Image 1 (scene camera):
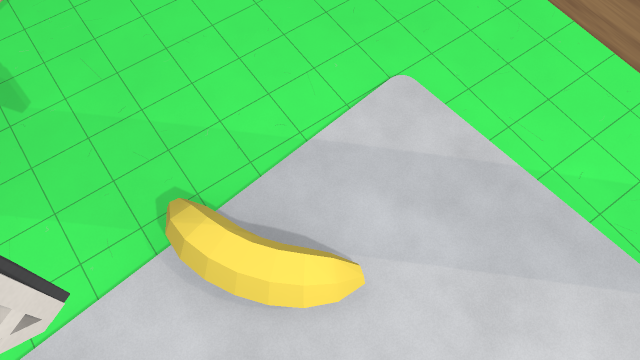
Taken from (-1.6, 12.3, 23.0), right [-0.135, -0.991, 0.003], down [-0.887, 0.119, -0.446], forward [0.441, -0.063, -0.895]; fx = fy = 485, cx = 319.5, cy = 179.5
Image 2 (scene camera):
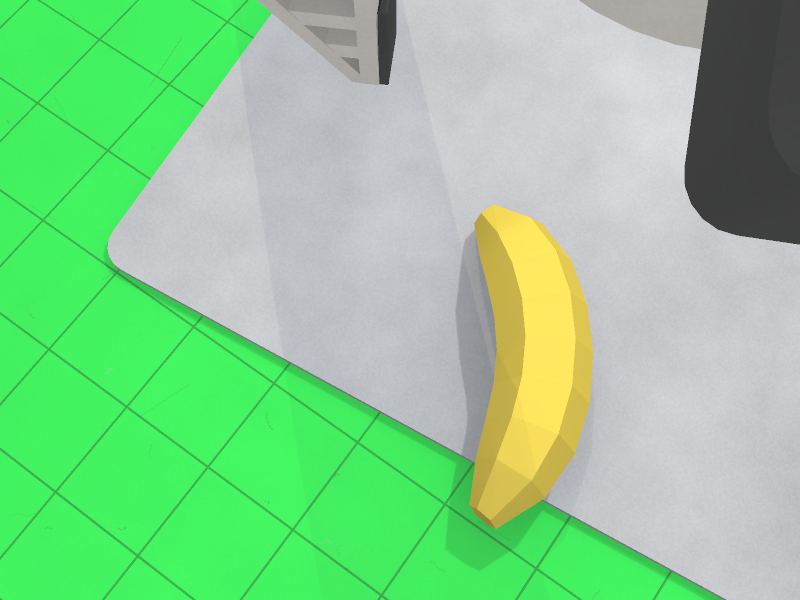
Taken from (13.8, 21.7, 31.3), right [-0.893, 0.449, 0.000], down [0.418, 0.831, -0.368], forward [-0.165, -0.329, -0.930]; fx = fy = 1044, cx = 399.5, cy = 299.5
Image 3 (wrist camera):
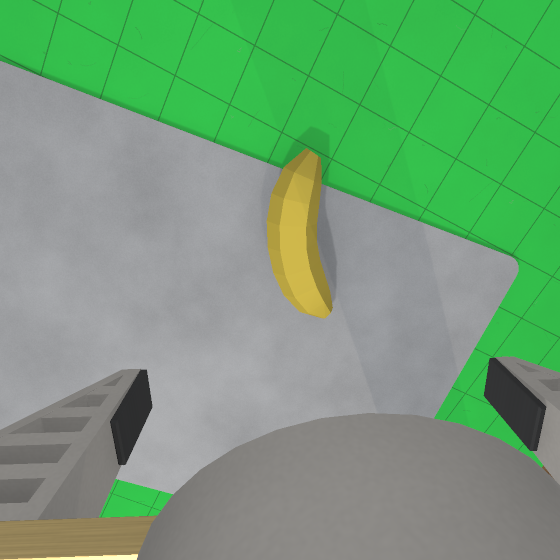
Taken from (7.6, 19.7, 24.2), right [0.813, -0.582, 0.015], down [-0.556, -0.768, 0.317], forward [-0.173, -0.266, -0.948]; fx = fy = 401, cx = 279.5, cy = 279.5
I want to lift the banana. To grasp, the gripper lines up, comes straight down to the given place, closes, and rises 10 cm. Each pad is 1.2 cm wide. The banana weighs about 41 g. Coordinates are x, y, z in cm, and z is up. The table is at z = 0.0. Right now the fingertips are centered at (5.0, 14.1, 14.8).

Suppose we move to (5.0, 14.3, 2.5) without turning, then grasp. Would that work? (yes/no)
no
